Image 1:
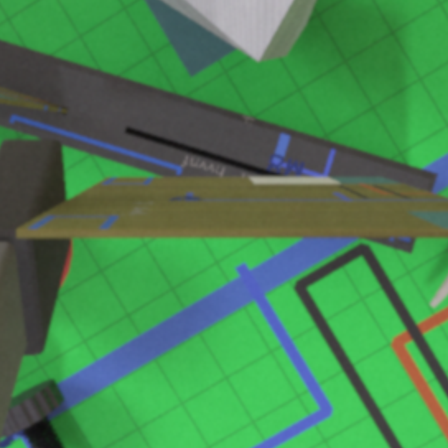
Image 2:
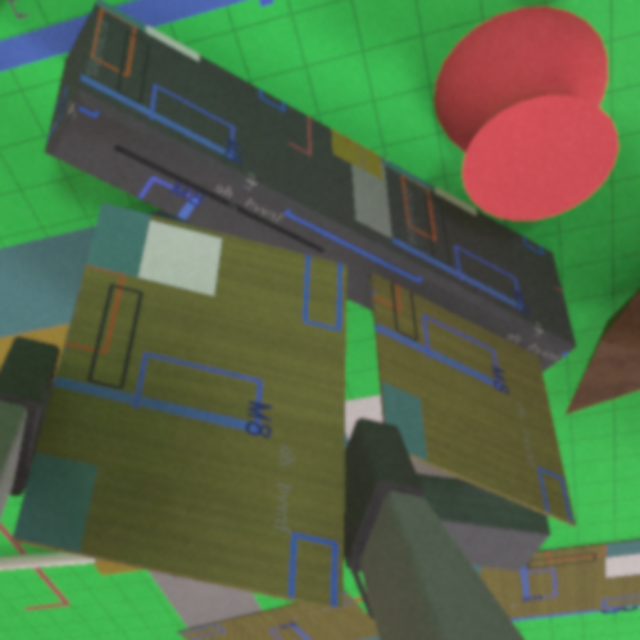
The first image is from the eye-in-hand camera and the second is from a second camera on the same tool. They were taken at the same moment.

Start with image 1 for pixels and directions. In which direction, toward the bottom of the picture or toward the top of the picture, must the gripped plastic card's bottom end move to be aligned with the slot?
Up

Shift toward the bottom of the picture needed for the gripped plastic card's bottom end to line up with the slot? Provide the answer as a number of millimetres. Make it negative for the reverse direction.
-2.0

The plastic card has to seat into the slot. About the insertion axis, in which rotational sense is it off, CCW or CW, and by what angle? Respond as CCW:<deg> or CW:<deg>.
CCW:17

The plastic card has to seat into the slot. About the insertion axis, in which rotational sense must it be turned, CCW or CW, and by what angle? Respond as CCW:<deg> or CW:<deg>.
CW:17

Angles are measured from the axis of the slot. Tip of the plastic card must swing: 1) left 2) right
2

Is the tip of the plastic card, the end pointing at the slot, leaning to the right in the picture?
No

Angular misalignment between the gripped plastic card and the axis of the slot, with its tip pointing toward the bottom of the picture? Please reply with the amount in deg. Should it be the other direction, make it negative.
-1
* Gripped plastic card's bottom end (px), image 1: (244, 178)
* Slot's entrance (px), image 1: (246, 167)
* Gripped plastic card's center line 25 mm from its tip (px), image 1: (251, 188)
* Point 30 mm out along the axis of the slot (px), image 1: (243, 171)
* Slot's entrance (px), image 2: (224, 201)
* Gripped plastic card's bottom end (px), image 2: (225, 235)
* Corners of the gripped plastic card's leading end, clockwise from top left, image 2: (108, 203), (340, 262), (339, 266), (108, 207)
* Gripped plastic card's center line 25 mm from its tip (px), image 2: (215, 315)
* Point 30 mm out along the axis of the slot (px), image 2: (220, 295)
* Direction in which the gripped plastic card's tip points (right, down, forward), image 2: [0.10, -0.76, 0.64]
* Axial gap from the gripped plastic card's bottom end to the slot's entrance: 13.6 mm
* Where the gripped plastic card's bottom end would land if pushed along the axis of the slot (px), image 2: (227, 194)
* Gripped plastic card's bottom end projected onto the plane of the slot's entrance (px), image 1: (245, 176)

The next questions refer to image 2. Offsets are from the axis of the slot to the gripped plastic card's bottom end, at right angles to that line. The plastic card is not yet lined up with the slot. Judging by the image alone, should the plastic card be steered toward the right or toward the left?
Toward the left

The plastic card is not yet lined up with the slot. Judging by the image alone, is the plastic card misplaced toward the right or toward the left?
Toward the right

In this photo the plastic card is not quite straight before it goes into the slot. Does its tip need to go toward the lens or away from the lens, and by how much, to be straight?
Toward the lens, 2°
